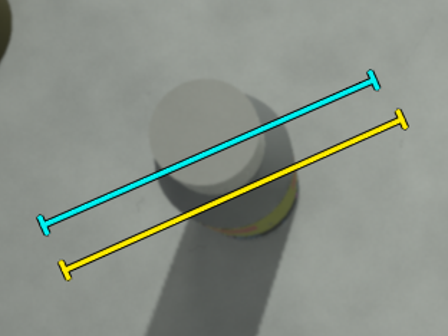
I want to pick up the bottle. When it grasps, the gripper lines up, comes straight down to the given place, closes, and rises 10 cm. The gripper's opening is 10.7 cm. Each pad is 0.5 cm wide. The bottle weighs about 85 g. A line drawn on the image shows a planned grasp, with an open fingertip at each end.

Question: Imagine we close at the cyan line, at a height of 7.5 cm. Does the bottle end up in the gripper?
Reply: Yes.
